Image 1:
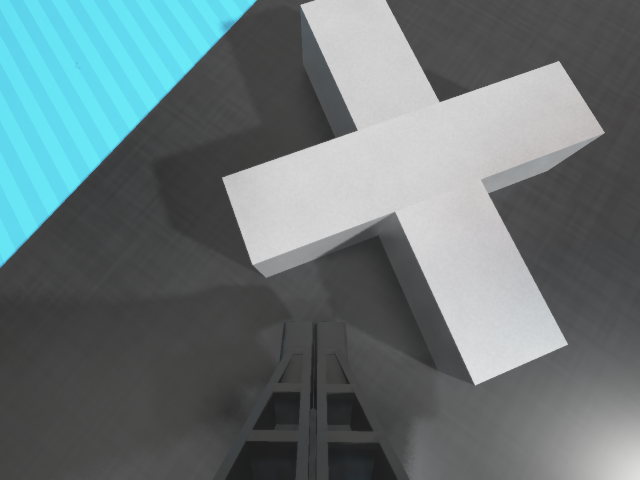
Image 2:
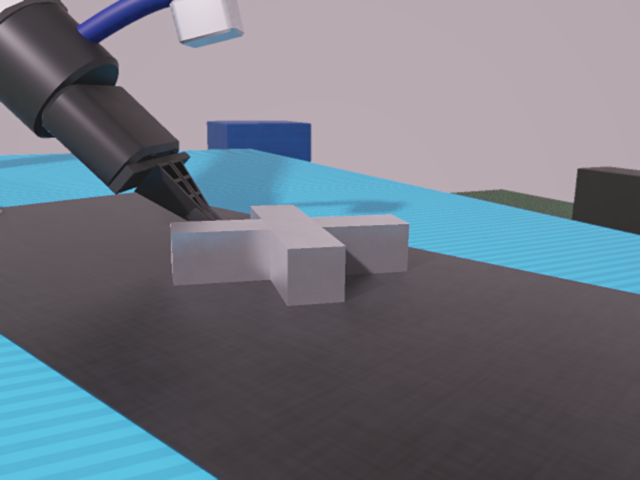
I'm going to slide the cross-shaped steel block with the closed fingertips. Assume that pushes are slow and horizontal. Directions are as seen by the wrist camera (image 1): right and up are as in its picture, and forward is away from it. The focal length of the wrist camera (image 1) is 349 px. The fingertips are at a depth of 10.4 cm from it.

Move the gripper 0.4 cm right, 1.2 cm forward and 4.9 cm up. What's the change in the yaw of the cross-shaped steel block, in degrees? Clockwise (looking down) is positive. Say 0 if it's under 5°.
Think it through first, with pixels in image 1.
The push goes from [314, 332] to [327, 174].
In image 1, it goes mostly up.
The center of mass is at [406, 173].
The push's line passes left of the center of mass.
Pushing up, left of the center of mass, turns it clockwise.
Answer: 22
